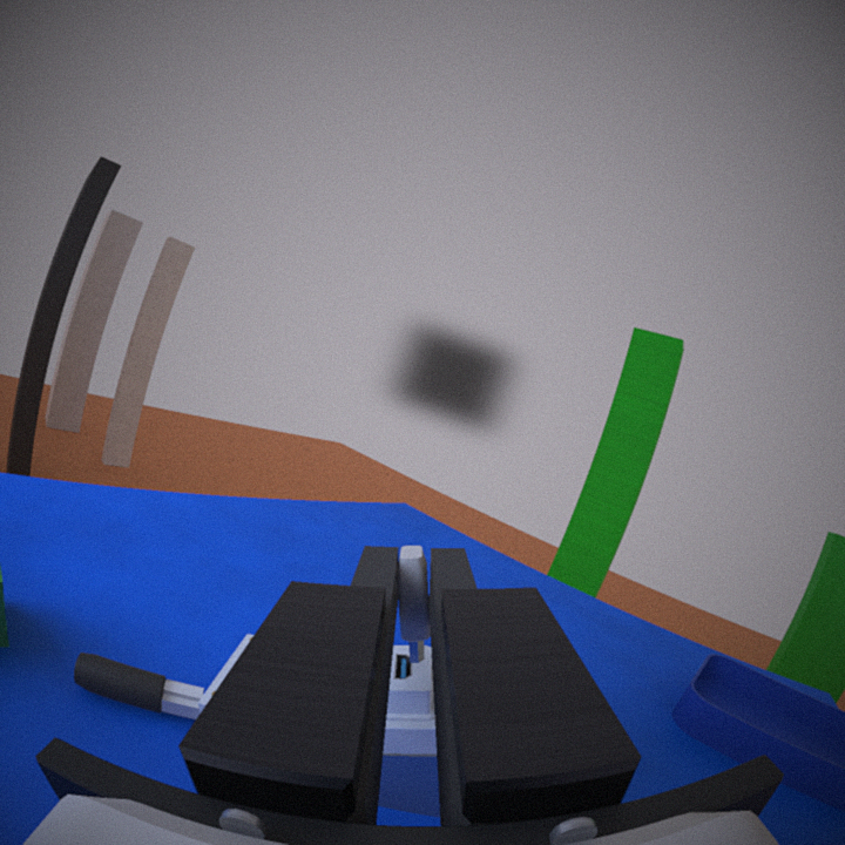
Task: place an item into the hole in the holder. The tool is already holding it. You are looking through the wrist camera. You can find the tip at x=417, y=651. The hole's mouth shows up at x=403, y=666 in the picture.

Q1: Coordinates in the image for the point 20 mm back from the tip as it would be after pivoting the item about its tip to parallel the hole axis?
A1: x=418, y=598
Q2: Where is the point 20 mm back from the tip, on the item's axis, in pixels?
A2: x=414, y=598
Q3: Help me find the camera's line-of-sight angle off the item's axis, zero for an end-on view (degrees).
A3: 57
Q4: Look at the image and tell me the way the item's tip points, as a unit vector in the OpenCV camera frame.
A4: [0.05, 1.00, 0.05]
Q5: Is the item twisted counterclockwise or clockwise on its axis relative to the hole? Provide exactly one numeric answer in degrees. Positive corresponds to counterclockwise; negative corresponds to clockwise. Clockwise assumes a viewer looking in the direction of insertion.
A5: 0
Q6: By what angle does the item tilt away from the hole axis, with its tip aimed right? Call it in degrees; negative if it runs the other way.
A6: 3
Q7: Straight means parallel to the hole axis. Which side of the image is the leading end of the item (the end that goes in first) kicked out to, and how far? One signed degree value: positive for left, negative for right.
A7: -3°
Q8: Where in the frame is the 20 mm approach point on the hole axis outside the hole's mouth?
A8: x=403, y=615
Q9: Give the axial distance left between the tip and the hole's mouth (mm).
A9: 6
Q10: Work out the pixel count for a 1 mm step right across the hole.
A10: 3.0
